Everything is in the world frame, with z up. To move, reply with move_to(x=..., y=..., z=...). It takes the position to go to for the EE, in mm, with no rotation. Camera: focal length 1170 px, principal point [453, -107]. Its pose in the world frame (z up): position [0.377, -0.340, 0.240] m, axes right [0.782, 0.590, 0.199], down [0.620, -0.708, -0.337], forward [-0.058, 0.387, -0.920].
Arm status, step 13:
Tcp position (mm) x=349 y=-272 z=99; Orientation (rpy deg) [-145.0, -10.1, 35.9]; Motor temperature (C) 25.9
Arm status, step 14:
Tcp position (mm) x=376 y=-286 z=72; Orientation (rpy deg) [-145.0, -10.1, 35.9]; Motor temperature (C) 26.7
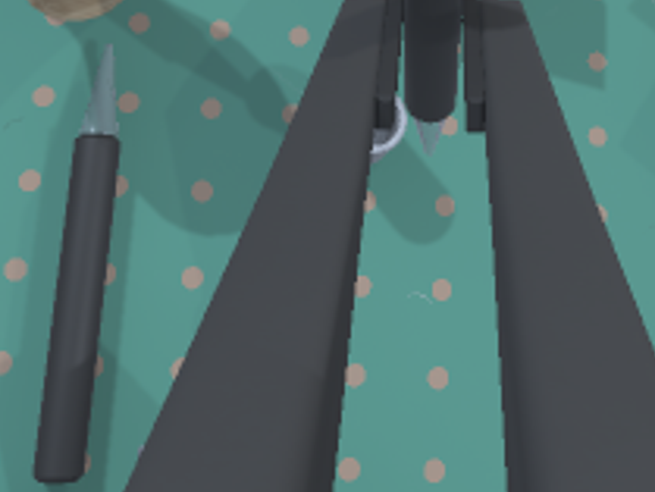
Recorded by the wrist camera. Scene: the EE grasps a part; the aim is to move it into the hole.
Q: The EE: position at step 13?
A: x=349 y=-272 z=99
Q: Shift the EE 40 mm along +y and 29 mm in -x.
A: move_to(x=347, y=-246, z=72)
